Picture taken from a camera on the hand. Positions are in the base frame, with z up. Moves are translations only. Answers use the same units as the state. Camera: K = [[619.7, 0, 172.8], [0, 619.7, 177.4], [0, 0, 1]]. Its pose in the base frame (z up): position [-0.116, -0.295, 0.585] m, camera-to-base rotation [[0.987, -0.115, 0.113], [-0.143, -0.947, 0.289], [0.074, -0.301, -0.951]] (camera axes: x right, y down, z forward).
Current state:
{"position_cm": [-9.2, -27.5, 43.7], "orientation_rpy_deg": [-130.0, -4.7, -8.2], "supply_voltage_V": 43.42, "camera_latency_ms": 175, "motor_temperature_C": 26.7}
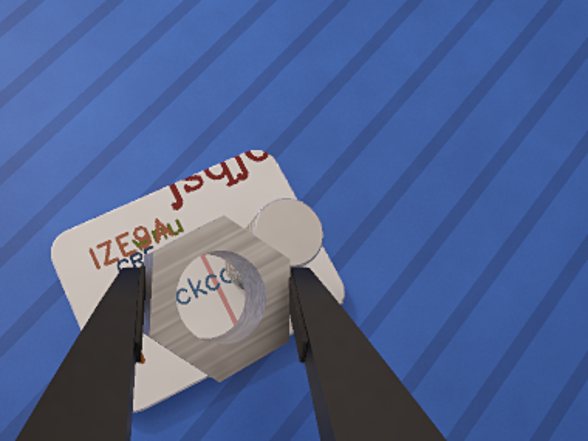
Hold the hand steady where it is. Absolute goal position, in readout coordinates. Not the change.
[-9.2, -27.5, 43.7]
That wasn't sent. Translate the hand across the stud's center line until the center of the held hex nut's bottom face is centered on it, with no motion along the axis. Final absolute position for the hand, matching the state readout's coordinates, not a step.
[-6.6, -26.1, 43.7]
